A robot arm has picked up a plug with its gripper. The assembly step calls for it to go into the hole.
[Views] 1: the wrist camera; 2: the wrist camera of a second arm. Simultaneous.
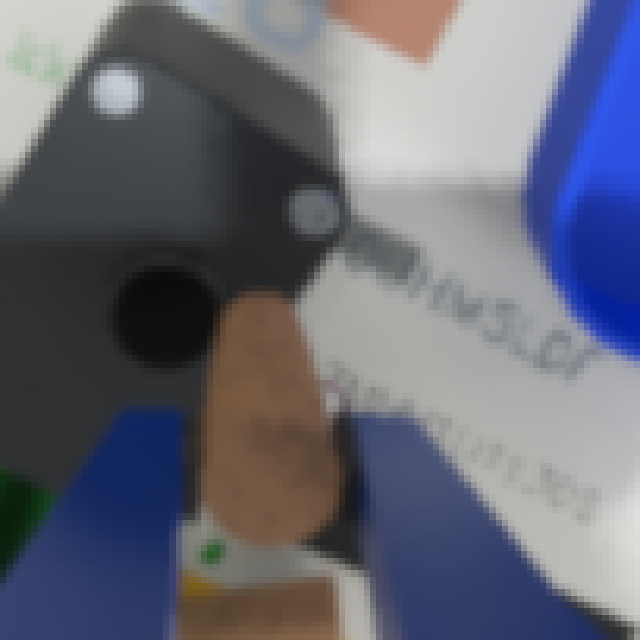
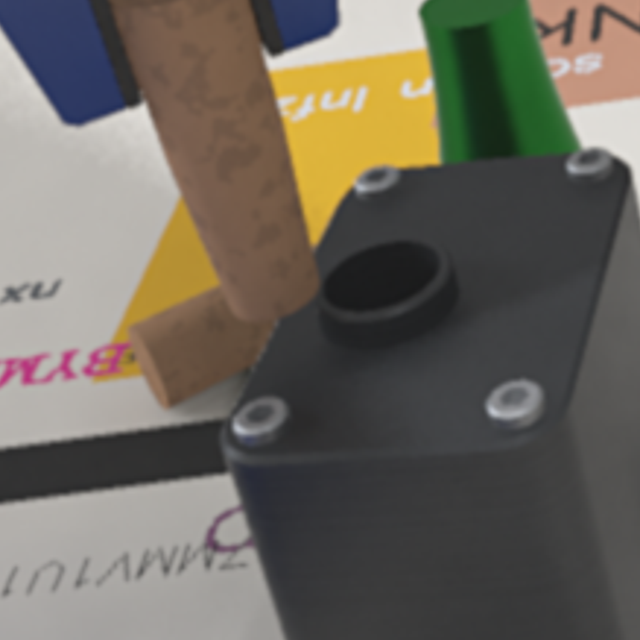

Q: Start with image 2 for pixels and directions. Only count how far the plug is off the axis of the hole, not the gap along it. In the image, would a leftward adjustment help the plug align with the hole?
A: No
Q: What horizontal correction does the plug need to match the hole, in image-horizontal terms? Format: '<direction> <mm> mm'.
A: right 12 mm
